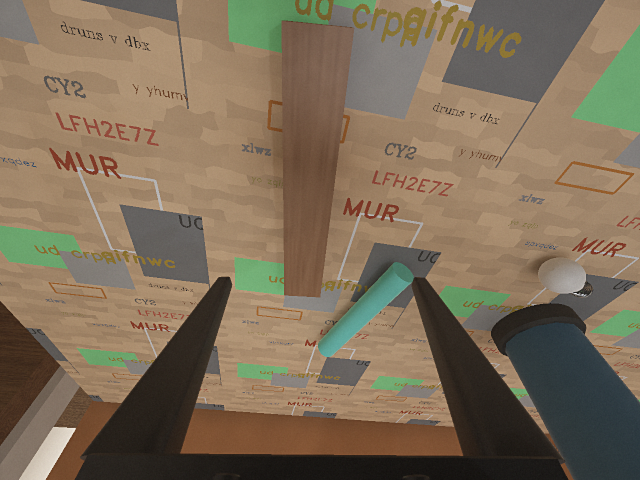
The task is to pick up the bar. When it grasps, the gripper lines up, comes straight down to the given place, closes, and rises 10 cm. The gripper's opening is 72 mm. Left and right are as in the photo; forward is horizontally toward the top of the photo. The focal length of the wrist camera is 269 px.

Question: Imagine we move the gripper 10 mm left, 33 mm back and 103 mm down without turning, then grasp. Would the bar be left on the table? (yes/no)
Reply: no

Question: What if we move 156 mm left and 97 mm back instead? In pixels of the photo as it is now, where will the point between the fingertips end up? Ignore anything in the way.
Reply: [74, 382]

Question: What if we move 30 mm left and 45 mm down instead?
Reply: [264, 216]

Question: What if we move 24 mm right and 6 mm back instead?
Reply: [379, 292]

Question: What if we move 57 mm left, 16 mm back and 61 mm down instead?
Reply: [228, 223]

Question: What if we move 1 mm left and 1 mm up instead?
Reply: [319, 284]

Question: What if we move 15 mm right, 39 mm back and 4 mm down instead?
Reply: [350, 327]

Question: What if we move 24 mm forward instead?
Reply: [321, 233]

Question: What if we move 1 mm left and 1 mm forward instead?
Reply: [318, 279]
